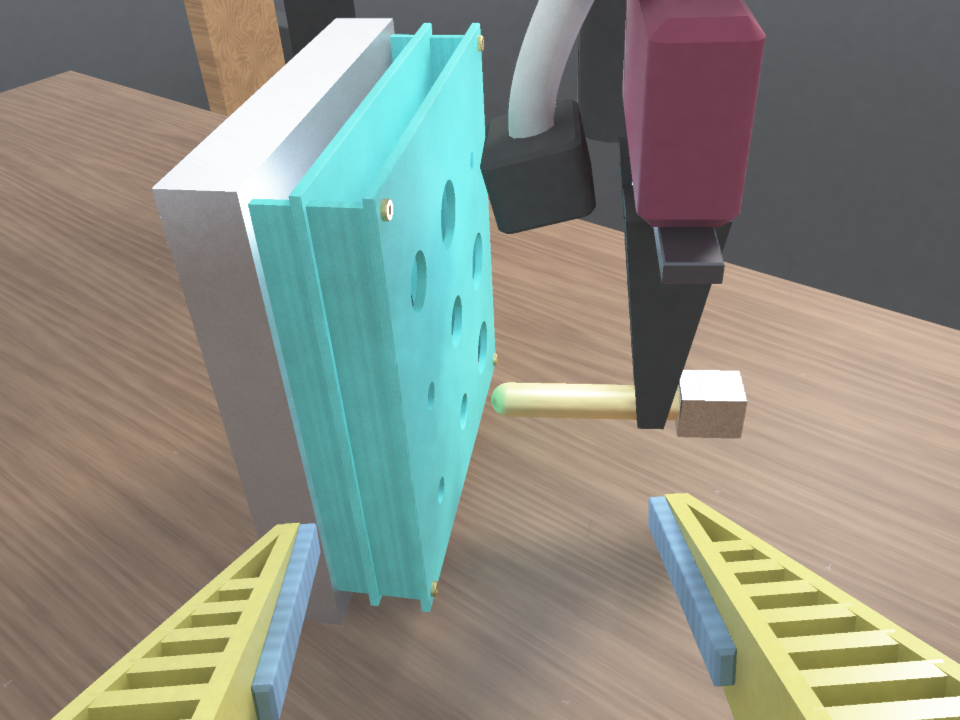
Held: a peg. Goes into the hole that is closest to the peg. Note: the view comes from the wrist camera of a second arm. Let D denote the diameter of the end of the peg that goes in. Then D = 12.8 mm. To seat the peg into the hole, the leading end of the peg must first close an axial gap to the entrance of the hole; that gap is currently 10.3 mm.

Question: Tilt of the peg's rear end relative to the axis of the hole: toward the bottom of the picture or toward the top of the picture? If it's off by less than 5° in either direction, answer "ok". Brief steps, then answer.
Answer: Leading end at (491, 399)
50 mm back along its center line: (626, 402)
If it were straight, that would be at (626, 409)
The difference has a component of 7.1 px toward the top of the picture
At about 2.72 px/mm, that's 7.1 / 2.72 = 2.6 mm
Its rear end leans asin(2.6 / 50) = 3° that way, so its leading end points toward the bottom of the picture
Answer: ok

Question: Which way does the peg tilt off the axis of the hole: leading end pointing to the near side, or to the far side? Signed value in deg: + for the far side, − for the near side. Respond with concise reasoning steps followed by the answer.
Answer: If it were straight, the peg would be seen about 81° from end-on
It's seen about 85° from end-on
Its rear end leans 85 - 81 = 4° to the far side, so its leading end points to the near side
Answer: -4
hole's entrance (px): (464, 411)
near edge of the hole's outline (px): (460, 411)
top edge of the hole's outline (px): (465, 394)
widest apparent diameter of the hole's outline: 34 px
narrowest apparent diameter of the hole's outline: 6 px
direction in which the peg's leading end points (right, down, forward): [-0.99, -0.02, 0.11]
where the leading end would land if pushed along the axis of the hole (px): (464, 397)
